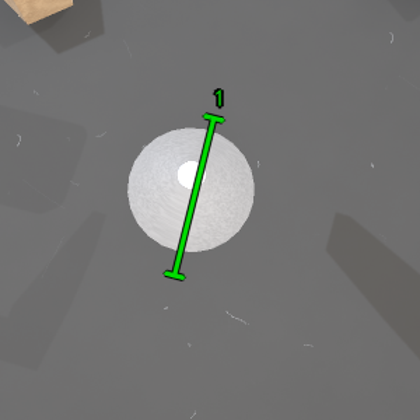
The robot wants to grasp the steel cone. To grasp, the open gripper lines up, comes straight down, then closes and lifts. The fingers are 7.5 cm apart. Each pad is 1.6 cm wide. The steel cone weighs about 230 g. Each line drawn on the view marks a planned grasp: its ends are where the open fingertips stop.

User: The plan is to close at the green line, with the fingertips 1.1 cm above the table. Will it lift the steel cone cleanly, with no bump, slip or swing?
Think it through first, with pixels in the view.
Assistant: Open fingertips: (174, 275) and (213, 118)
Way in: clear.
The fingers overlap it by 1.3 cm from their tips.
They meet a corner or a slope.
That's too steep for friction to hold.
Answer: No.
